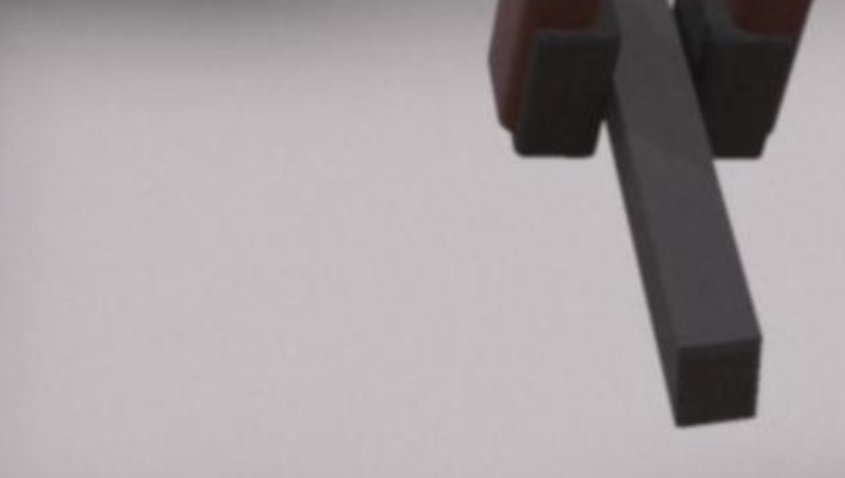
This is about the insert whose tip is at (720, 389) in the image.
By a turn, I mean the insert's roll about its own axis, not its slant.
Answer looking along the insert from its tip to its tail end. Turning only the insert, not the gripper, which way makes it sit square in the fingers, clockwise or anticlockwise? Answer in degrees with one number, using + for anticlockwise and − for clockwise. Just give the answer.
-9.5
